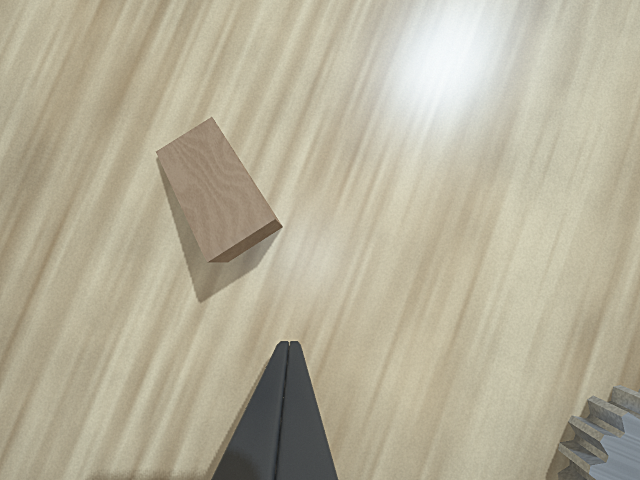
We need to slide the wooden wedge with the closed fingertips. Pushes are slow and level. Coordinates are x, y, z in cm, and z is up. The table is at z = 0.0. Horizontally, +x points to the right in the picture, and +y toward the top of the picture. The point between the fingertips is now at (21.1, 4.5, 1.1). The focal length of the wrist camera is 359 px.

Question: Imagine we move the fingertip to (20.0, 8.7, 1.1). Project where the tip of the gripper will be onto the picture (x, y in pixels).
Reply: (255, 213)

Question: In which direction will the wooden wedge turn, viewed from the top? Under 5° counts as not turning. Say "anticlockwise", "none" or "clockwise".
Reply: anticlockwise

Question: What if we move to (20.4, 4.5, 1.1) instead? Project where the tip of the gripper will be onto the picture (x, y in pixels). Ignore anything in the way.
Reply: (267, 345)
